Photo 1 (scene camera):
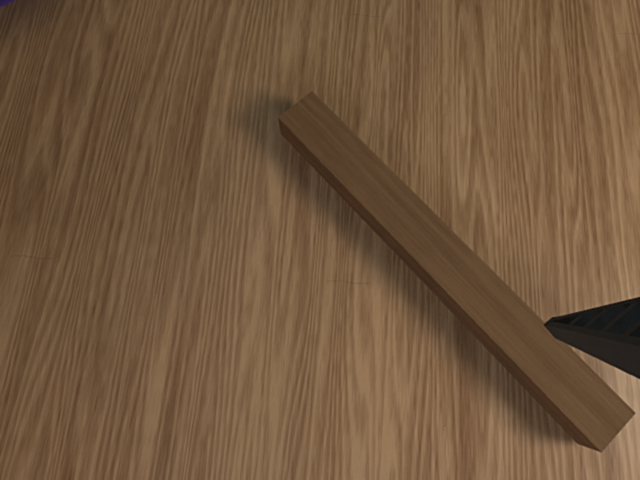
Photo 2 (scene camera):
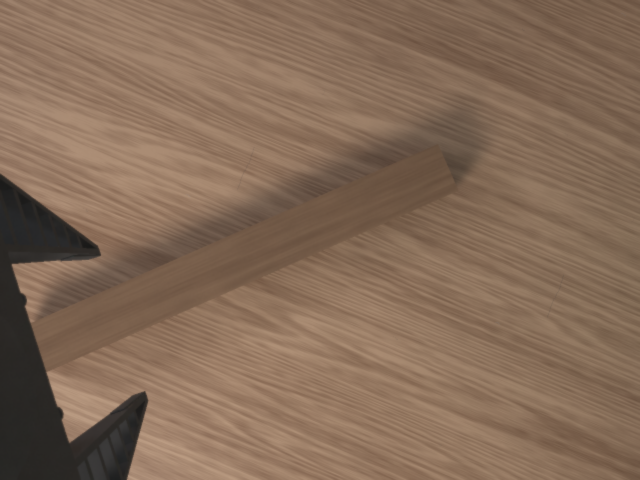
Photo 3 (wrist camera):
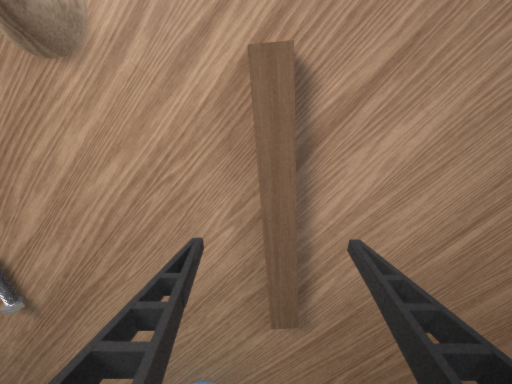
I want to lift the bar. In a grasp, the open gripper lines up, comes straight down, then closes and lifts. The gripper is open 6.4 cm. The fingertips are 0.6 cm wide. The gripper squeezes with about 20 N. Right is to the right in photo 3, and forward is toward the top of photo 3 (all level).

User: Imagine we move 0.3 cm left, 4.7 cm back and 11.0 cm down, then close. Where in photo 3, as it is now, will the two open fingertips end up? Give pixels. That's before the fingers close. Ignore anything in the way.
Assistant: [227, 214] and [295, 215]

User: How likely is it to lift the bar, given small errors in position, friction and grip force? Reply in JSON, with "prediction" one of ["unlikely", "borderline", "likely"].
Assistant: {"prediction": "borderline"}
